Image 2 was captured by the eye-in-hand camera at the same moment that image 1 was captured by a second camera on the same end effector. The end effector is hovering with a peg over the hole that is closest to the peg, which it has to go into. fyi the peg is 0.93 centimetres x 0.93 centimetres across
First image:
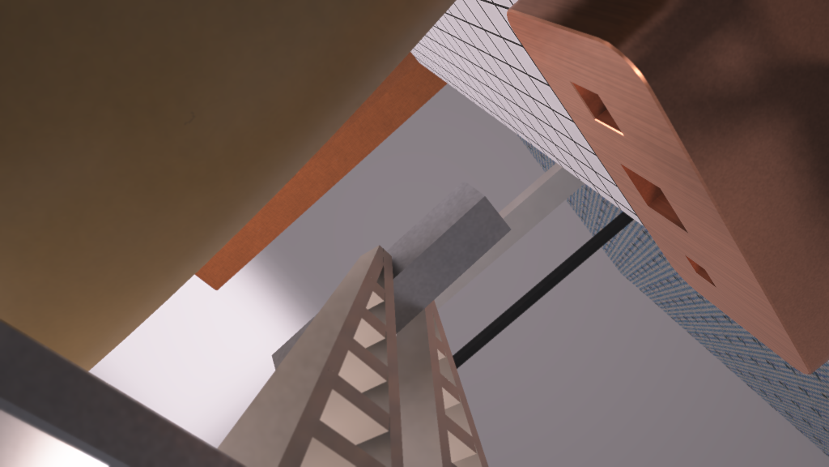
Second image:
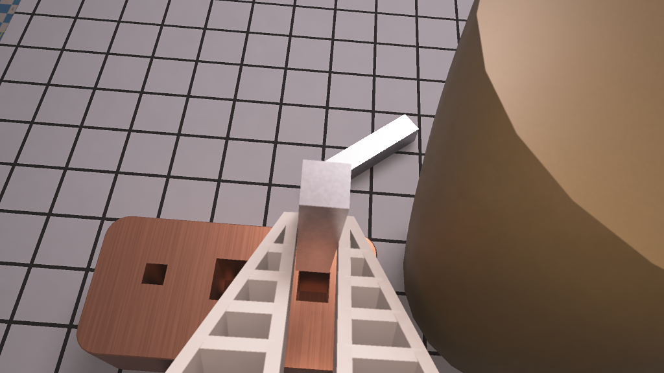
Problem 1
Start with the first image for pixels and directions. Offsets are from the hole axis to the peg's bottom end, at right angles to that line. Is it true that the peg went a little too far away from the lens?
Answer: Yes
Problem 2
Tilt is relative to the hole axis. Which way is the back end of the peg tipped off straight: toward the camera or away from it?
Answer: The back end is tipped toward the camera.
